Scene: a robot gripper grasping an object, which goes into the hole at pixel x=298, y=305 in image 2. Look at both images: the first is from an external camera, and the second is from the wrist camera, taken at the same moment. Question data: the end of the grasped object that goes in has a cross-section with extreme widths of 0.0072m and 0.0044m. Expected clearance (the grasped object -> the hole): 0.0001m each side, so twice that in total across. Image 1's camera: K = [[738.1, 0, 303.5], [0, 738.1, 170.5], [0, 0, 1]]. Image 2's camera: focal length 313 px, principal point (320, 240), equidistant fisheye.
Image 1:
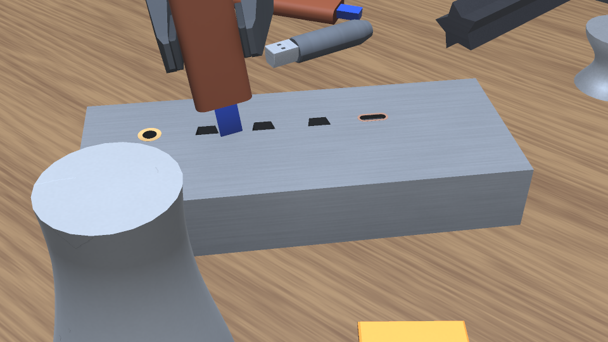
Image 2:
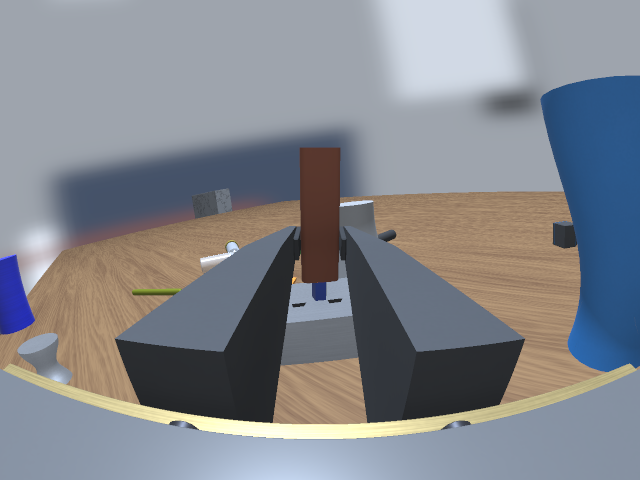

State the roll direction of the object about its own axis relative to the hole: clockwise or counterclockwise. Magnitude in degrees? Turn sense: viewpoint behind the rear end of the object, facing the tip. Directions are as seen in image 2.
10 degrees counterclockwise
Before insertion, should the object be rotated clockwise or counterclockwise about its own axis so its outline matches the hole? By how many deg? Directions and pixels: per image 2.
10 degrees clockwise
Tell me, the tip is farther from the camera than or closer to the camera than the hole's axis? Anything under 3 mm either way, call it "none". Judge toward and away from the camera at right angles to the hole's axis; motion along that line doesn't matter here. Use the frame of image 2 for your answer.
none
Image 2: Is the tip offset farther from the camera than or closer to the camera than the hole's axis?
Farther
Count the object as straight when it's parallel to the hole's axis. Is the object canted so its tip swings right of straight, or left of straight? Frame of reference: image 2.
Left
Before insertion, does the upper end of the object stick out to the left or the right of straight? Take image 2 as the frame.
right
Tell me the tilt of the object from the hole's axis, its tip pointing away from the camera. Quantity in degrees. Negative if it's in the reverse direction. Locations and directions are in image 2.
7
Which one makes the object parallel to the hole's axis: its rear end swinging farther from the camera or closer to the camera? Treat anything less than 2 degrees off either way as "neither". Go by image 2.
Farther
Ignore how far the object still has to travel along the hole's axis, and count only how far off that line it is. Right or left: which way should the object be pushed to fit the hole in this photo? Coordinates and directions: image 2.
It should be pushed to the left.
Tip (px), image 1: (230, 131)
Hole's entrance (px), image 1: (263, 125)
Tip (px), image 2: (319, 298)
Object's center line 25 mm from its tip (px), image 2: (319, 251)
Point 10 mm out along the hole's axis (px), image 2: (295, 286)
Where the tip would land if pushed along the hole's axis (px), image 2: (320, 300)
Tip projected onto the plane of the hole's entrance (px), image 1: (230, 133)
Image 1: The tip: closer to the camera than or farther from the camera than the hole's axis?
Closer
